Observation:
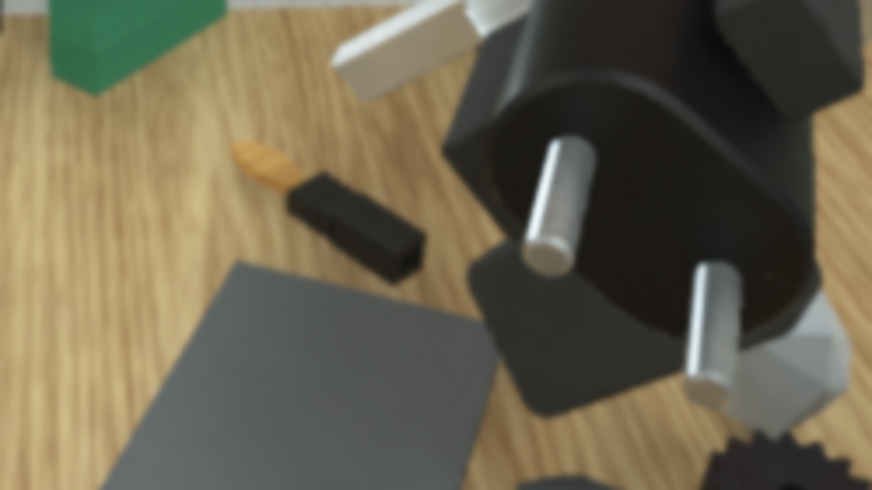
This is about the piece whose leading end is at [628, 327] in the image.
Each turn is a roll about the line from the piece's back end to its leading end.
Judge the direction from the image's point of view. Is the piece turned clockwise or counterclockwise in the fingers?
counterclockwise
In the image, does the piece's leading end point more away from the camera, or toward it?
toward
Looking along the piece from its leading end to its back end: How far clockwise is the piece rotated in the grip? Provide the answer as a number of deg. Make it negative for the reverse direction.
-14
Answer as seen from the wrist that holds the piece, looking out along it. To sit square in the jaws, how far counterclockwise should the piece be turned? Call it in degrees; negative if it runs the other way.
14
